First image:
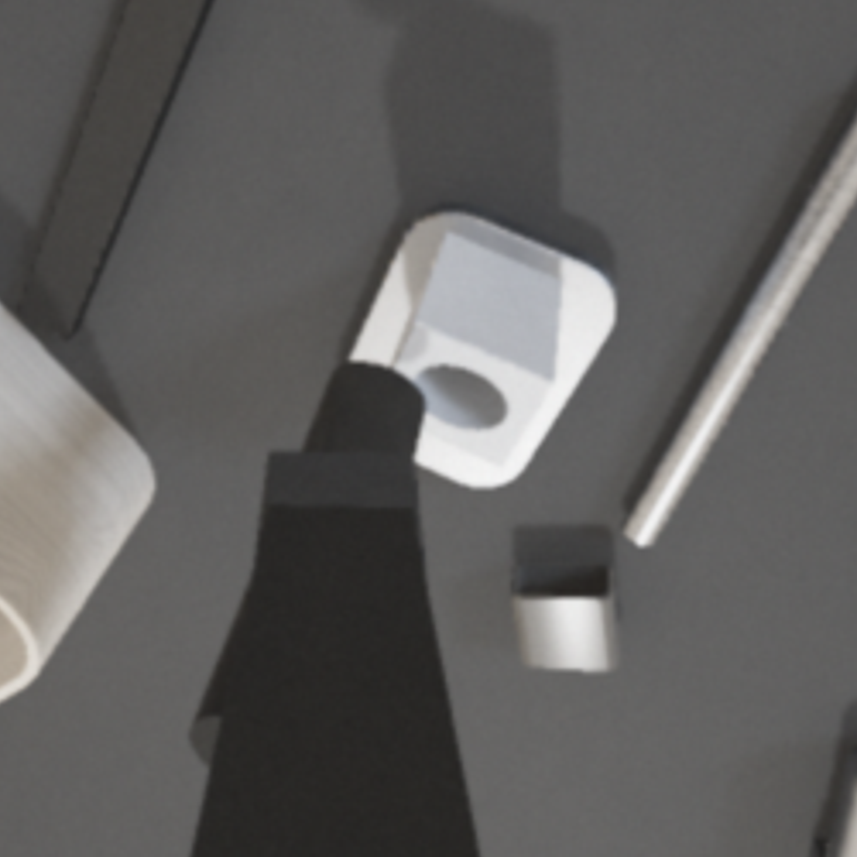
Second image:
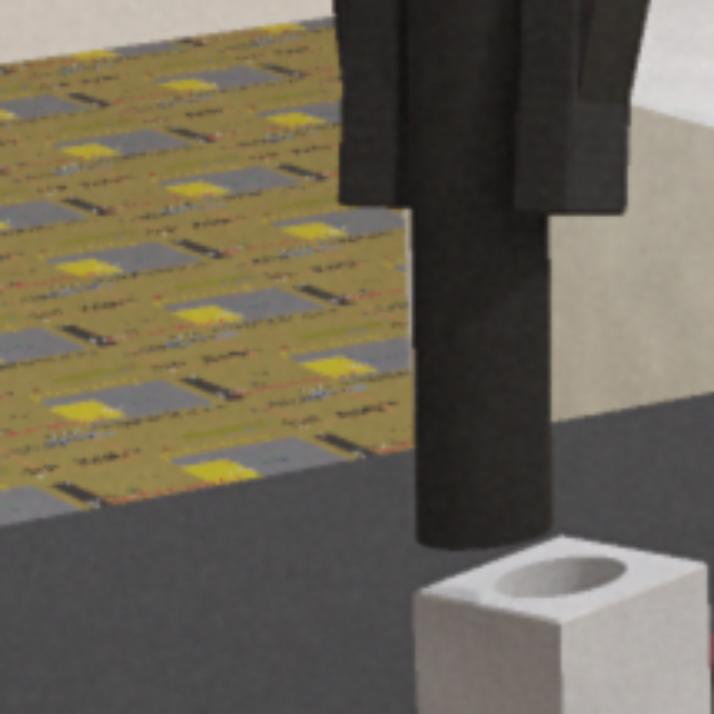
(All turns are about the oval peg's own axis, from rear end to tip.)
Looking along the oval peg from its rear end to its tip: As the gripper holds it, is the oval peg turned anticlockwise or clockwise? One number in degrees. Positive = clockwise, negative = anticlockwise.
21

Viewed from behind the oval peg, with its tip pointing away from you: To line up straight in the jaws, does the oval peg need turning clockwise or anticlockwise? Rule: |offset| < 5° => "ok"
anticlockwise
